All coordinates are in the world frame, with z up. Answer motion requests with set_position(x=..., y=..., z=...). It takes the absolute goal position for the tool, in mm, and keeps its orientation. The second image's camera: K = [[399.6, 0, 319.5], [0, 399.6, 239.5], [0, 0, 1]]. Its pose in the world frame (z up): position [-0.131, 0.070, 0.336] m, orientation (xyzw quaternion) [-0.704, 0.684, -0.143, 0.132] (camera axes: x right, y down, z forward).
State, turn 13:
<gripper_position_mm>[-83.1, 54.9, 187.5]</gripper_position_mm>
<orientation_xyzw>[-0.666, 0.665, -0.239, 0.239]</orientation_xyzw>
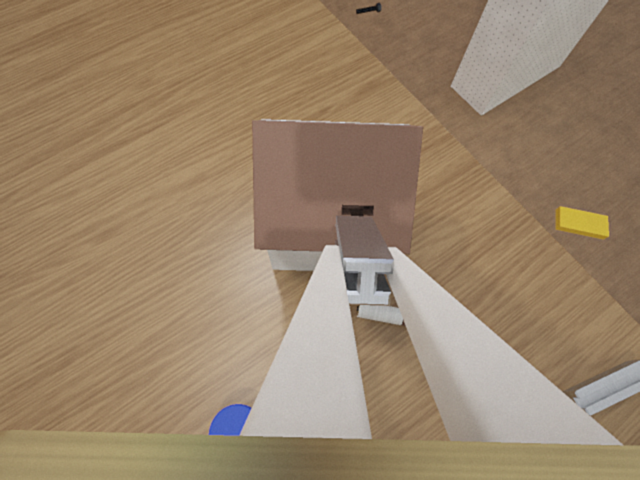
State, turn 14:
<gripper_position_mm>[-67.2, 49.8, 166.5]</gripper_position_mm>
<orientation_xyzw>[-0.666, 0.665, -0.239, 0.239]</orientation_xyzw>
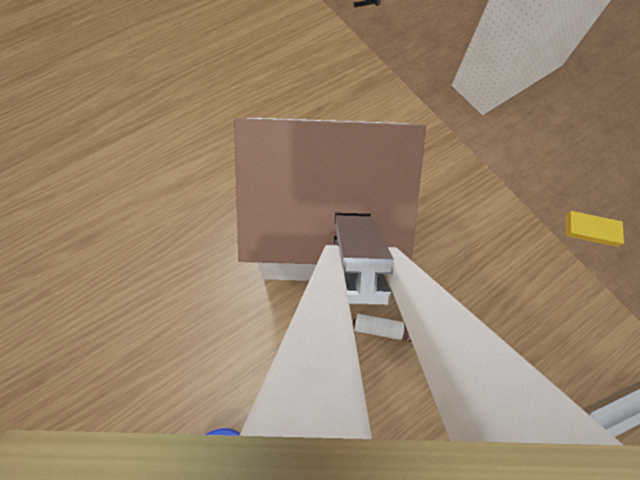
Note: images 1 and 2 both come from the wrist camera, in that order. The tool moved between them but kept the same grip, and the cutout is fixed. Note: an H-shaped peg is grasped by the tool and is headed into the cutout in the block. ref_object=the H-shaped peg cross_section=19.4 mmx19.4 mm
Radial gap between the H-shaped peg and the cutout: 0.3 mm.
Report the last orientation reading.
[-0.666, 0.665, -0.239, 0.239]
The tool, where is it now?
[-67.2, 49.8, 166.5]
